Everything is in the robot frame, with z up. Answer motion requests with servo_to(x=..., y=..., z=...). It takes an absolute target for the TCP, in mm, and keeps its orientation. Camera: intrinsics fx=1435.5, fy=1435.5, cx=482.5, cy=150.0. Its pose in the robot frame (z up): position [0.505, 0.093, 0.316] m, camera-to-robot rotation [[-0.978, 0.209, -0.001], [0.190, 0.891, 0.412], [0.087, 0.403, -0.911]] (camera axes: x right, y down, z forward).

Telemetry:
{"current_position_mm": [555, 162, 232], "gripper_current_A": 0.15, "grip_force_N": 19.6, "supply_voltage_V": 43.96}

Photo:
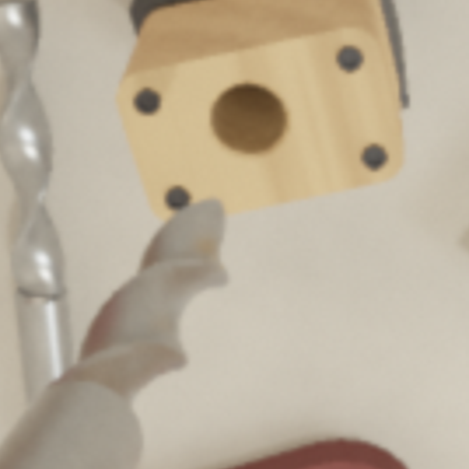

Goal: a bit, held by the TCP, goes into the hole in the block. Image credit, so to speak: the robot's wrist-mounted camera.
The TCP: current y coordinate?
162
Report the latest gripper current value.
0.15 A
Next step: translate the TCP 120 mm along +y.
servo_to(x=555, y=282, z=232)
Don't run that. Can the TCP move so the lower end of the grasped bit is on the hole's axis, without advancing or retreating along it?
servo_to(x=551, y=161, z=232)
